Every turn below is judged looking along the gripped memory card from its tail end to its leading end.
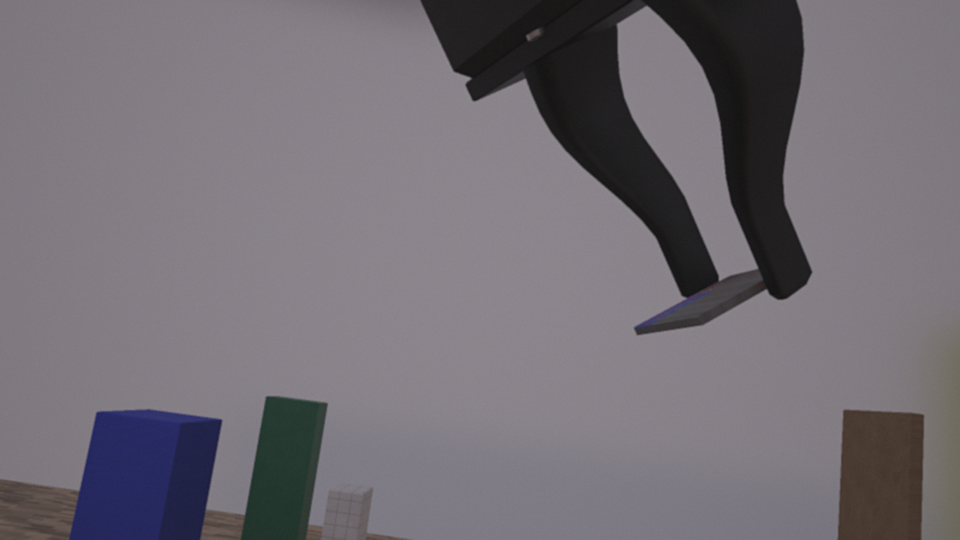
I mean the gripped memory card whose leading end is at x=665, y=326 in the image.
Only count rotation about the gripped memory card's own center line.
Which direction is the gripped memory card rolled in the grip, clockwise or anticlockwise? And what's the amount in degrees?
8° clockwise
